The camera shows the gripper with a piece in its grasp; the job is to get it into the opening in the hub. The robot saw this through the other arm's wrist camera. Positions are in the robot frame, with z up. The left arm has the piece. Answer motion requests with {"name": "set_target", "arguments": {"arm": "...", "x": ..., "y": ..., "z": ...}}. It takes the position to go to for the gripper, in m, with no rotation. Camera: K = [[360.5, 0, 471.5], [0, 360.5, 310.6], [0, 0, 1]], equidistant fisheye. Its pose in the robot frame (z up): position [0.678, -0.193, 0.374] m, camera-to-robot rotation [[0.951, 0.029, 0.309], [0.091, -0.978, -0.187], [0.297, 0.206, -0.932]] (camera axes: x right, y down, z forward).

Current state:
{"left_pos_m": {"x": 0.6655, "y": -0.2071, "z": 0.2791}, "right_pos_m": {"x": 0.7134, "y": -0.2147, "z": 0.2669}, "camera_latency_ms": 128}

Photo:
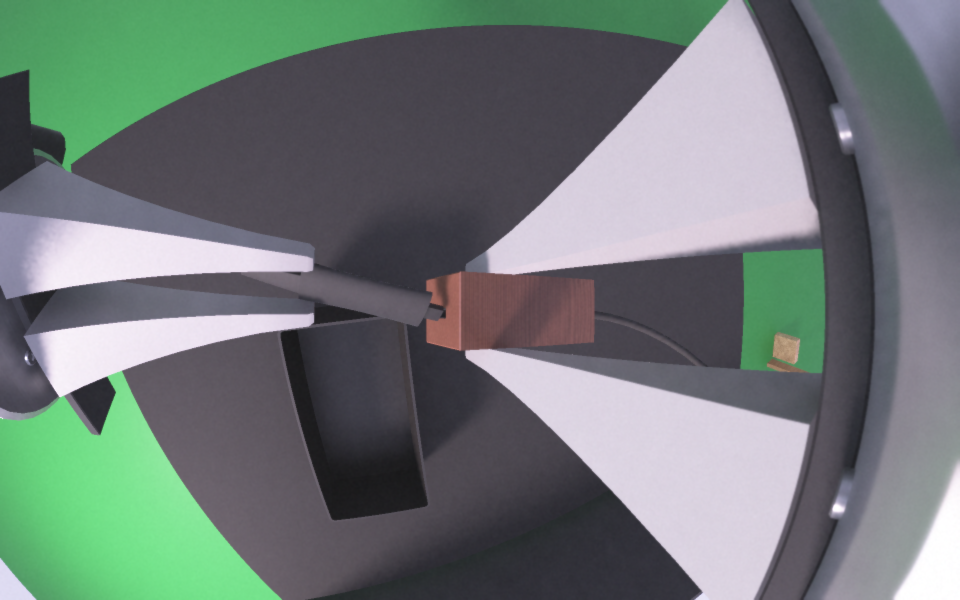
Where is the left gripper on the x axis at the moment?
0.6655 m
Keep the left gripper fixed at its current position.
{"name": "set_target", "arguments": {"arm": "left", "x": 0.6655, "y": -0.2071, "z": 0.2791}}
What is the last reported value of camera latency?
128 ms
